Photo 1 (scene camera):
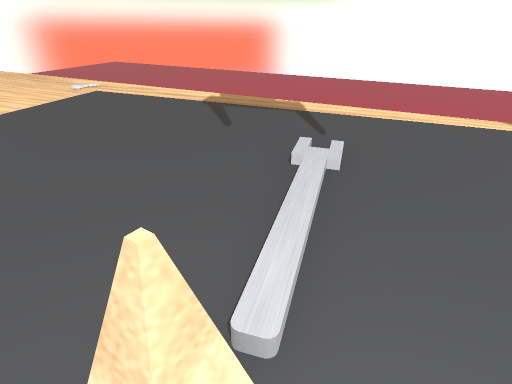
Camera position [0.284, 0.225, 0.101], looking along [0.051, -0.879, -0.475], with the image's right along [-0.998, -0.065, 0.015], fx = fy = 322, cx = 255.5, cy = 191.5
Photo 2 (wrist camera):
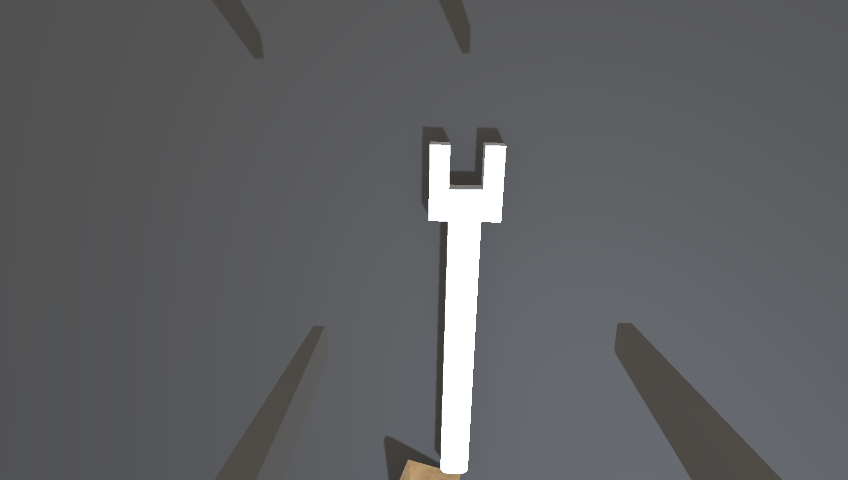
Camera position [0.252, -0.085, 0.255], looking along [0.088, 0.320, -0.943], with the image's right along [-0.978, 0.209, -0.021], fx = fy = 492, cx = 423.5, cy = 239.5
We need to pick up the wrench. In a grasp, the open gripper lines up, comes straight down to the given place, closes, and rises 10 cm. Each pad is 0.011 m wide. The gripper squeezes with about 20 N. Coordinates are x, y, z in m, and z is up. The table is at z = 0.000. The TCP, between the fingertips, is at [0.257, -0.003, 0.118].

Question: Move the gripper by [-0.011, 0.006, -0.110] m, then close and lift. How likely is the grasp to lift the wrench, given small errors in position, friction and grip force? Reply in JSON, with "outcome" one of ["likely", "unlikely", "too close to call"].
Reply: {"outcome": "too close to call"}

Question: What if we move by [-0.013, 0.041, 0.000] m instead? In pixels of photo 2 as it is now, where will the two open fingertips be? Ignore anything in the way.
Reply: [396, 434] and [665, 433]

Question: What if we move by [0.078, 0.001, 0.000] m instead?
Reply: [102, 381] and [374, 379]

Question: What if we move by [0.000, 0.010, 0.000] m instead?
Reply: [335, 365] and [618, 363]

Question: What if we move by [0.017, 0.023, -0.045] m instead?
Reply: [324, 336] and [540, 334]

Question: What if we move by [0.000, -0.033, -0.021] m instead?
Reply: [313, 223] and [585, 219]

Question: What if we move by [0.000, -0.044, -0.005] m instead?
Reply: [290, 202] and [597, 197]

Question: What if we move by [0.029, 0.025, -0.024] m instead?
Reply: [286, 375] and [523, 373]

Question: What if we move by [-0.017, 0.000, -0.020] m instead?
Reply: [385, 301] and [645, 298]
